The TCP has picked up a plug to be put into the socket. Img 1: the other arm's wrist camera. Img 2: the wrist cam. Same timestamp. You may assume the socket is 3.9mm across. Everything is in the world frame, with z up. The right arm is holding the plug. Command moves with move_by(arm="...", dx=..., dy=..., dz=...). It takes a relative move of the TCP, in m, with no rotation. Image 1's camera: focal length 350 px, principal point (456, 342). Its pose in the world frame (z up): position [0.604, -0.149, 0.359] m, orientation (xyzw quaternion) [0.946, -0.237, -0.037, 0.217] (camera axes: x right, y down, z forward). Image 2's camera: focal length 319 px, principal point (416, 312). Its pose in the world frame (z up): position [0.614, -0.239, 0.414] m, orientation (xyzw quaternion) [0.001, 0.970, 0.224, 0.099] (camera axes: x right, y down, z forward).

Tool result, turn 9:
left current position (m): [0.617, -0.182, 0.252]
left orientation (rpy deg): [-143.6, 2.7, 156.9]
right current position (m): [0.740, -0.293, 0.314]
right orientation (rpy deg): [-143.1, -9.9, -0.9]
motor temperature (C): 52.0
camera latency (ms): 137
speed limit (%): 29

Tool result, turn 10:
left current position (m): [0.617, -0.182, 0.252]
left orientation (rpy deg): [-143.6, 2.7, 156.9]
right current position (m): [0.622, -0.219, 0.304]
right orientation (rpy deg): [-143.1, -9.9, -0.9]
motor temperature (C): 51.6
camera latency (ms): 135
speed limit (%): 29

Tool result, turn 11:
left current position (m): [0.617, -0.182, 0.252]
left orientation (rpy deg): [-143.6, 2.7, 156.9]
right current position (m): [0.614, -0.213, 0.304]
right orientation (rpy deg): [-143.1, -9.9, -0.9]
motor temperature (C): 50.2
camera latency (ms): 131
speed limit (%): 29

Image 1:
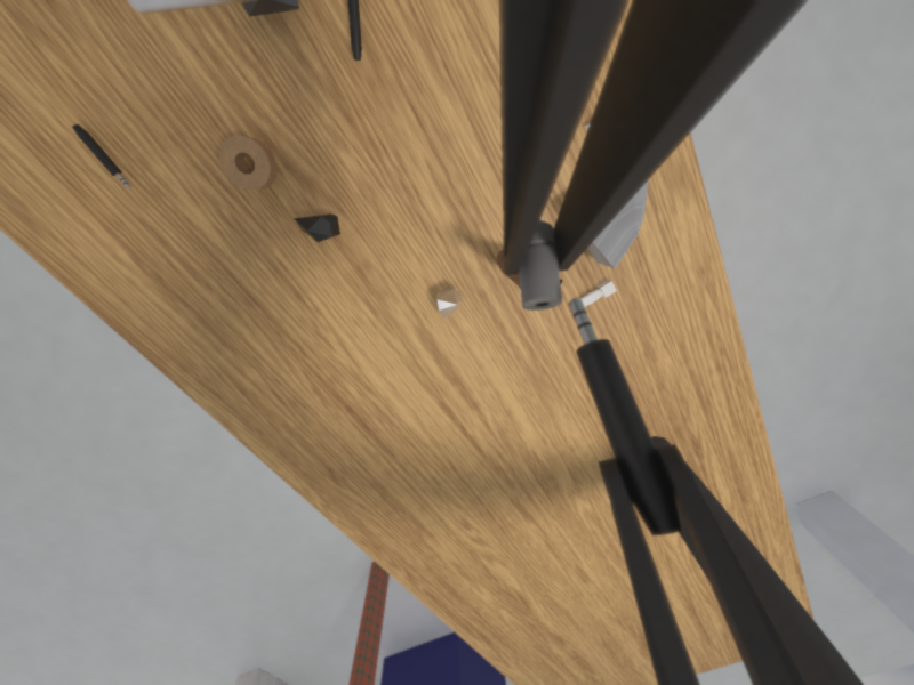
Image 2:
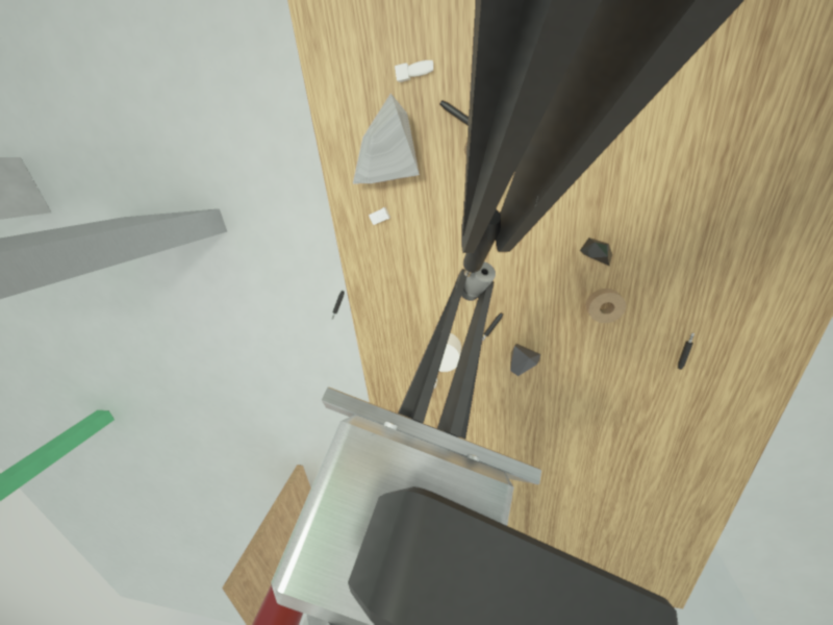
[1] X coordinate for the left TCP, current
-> 0.617 m

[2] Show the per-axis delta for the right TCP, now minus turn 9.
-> [-0.126, 0.080, -0.010]

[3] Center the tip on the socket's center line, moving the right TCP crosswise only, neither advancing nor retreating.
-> move_by(arm="right", dx=-0.008, dy=0.000, dz=-0.004)
